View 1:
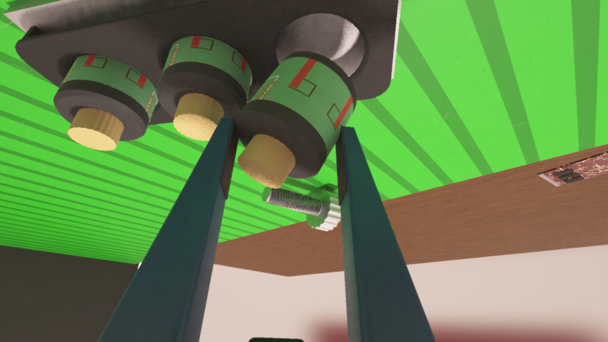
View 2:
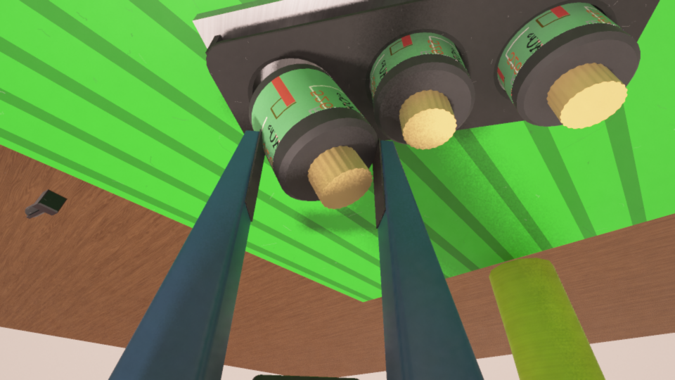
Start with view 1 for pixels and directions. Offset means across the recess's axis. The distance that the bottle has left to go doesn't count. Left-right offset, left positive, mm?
0.9 mm

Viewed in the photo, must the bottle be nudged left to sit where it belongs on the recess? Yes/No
No

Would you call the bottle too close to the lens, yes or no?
No

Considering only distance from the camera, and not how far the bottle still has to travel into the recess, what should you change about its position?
Move it closer to the camera

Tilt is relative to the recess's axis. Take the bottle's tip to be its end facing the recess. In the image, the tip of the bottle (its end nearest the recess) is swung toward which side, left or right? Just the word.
right

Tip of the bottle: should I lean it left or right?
Left.

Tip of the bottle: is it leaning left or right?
Right.

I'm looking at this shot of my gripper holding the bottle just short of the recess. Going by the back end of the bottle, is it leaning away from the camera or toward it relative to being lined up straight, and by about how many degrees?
Toward the camera, 2°

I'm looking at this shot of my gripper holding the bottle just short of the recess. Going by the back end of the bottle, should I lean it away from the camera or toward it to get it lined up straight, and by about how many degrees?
Away from the camera, 2°

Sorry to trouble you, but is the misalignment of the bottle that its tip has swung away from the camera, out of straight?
Yes
